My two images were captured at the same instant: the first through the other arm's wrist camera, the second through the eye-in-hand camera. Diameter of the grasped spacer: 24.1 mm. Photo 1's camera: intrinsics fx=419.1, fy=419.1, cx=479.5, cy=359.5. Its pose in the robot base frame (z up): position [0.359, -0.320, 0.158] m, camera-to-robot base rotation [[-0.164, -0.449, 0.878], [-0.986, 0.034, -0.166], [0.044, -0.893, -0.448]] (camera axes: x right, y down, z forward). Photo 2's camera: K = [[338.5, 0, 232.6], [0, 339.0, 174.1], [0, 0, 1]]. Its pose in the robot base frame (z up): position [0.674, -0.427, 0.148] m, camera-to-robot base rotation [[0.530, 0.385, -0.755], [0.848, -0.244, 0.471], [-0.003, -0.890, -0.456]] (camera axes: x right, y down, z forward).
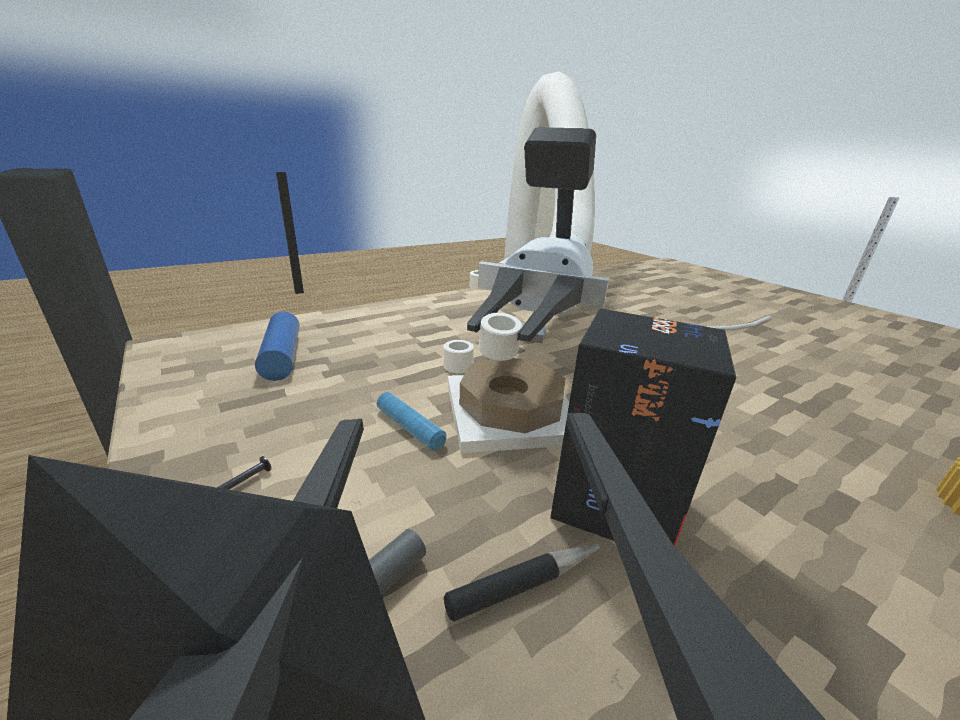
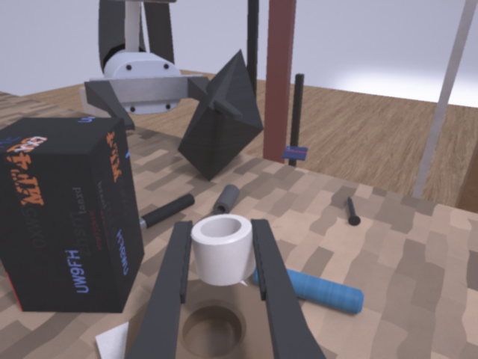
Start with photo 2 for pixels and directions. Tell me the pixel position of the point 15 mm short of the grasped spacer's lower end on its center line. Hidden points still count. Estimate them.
(221, 234)
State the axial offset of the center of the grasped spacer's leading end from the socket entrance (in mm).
26.1 mm
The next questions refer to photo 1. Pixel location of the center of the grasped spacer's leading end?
(498, 348)
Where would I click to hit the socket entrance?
(508, 382)
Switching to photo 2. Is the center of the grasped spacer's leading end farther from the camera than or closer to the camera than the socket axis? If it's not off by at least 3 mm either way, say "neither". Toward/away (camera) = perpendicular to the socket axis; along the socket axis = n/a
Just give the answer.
Farther
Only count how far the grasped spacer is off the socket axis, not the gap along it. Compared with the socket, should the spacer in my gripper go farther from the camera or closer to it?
It should go closer to the camera.
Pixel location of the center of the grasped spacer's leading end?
(226, 266)
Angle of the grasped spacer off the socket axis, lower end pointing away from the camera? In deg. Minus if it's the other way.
-9
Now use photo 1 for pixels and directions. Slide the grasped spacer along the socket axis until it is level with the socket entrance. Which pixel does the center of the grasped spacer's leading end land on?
(495, 385)
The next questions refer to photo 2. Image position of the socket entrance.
(212, 326)
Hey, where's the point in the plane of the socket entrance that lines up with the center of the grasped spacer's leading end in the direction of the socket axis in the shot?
(226, 311)
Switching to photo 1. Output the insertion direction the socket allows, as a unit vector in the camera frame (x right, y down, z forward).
[-0.04, 0.89, 0.45]
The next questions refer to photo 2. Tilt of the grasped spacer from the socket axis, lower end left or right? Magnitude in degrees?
Right, 6 deg
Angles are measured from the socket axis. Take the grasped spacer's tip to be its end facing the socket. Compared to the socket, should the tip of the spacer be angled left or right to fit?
Left.
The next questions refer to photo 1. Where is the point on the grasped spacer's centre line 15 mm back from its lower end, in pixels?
(501, 327)
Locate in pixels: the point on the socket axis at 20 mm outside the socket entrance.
(511, 354)
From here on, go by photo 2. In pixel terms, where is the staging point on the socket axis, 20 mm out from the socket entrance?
(210, 291)
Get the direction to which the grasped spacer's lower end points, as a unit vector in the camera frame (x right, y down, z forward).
[0.11, 0.94, 0.32]
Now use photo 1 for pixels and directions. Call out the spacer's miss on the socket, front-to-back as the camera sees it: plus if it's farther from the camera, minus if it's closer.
-5.2 mm
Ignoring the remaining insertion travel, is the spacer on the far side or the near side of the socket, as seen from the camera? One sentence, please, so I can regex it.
It is on the near side.
